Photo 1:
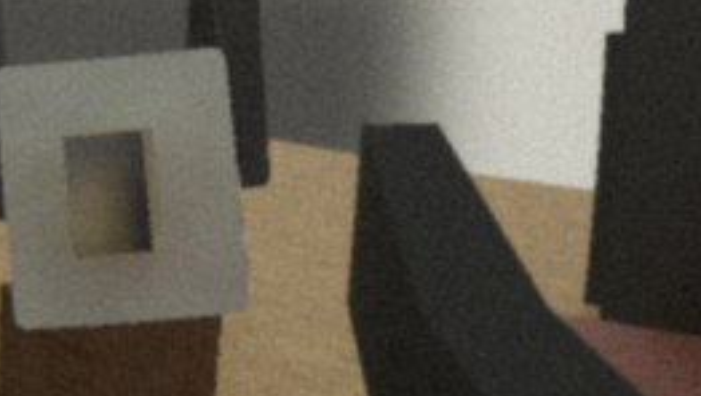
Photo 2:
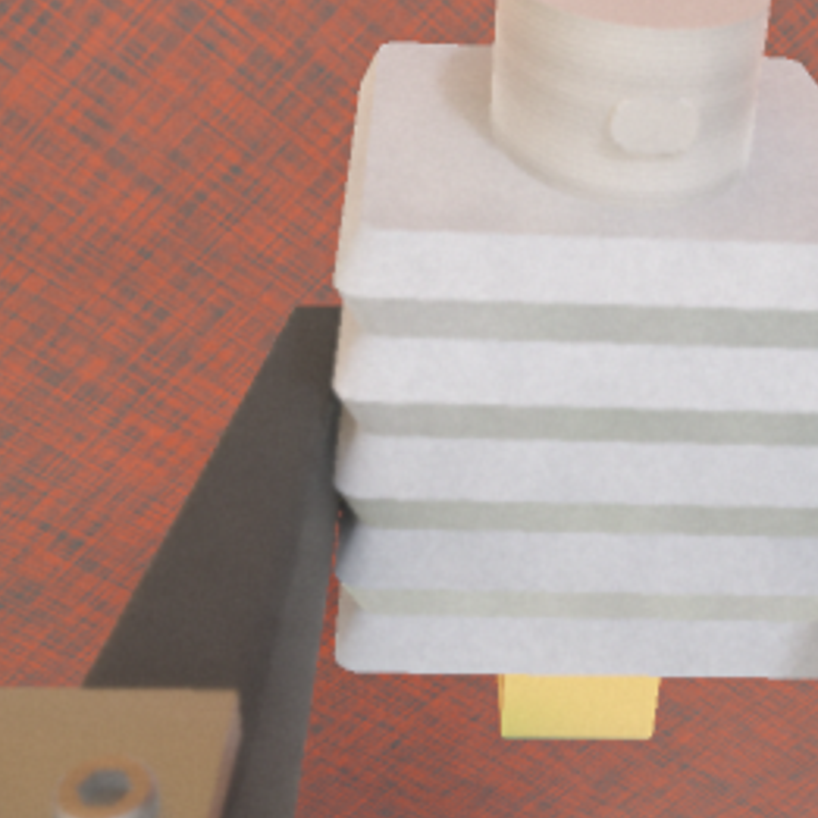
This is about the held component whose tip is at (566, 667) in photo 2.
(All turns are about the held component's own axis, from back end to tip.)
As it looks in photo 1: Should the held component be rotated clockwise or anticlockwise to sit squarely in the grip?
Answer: Anticlockwise
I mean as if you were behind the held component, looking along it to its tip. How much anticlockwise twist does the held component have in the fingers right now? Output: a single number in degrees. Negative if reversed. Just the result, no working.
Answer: 2
